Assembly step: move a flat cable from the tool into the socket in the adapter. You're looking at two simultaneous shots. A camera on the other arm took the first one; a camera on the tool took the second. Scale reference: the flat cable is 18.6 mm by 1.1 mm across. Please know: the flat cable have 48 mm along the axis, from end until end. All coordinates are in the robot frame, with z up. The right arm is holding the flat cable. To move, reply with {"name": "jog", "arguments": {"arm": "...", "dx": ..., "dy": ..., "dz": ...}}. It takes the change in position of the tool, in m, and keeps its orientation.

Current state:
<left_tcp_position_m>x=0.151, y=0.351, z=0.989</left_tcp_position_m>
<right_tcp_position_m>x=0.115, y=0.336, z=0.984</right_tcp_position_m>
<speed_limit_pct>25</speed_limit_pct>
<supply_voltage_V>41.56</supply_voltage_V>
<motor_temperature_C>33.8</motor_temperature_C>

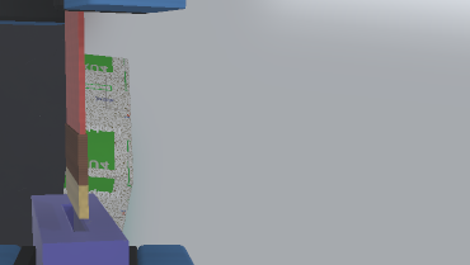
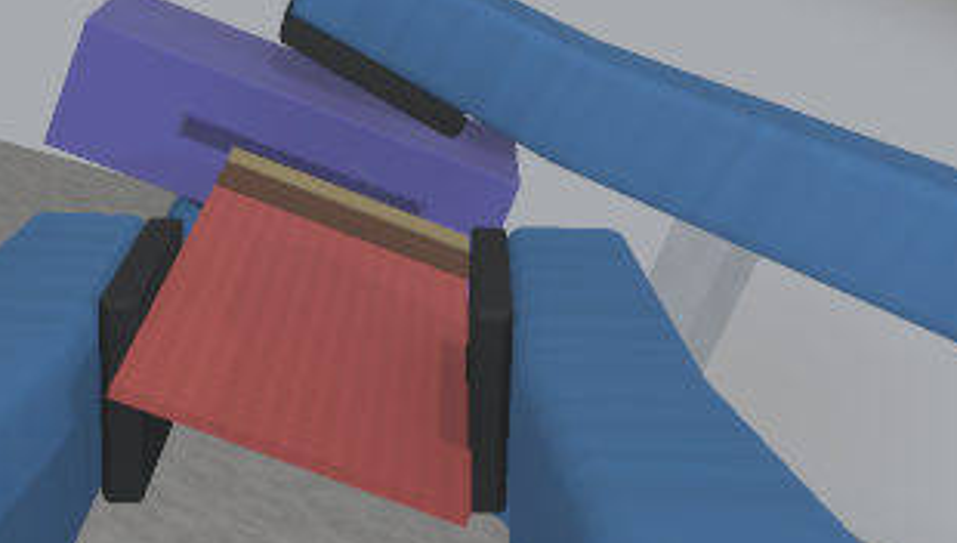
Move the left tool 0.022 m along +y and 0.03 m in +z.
{"name": "jog", "arguments": {"arm": "left", "dx": 0.000, "dy": 0.022, "dz": 0.030}}
